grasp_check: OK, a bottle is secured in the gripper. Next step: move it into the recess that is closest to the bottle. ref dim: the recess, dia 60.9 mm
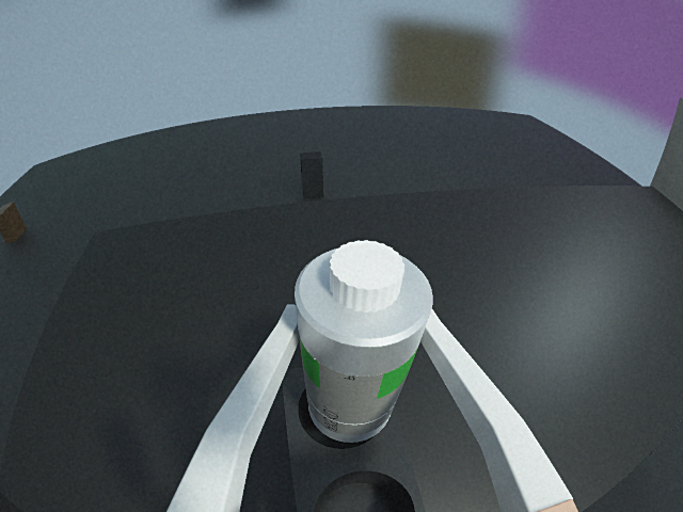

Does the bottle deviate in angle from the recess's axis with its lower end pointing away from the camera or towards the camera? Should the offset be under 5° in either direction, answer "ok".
ok
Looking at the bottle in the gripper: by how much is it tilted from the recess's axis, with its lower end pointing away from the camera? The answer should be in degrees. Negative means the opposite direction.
-1
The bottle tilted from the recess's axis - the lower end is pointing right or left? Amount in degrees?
left, 1°
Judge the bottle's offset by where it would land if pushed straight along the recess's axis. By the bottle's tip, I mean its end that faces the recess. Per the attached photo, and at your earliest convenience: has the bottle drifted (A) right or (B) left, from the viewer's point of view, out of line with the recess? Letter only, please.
A
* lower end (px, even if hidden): (350, 405)
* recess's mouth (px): (341, 407)
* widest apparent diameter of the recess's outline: 87 px
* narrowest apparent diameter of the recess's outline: 78 px
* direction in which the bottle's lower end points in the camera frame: [-0.02, 0.78, 0.62]
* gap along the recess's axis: 2.1 mm
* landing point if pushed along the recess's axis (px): (349, 406)
